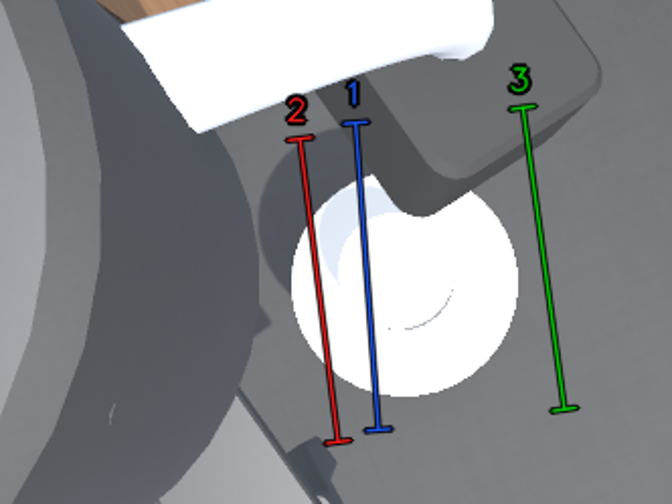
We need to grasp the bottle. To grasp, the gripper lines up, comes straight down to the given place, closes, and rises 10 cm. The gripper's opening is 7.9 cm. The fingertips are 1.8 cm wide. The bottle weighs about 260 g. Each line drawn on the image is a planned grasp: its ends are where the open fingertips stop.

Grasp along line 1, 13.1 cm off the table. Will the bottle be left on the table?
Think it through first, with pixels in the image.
Open fingertips: [355, 122] and [378, 429]
Way in: clear.
The fingers overlap it by 1.9 cm from their tips.
Width at the pads: 2.7 cm
Once gripped, the pads press on it about 5° from head-on.
Weight: about 260 g
Center of mass: [410, 291], 0.8 cm horizontally from the middle of where it's gripped
The pads can hold that.
Answer: No
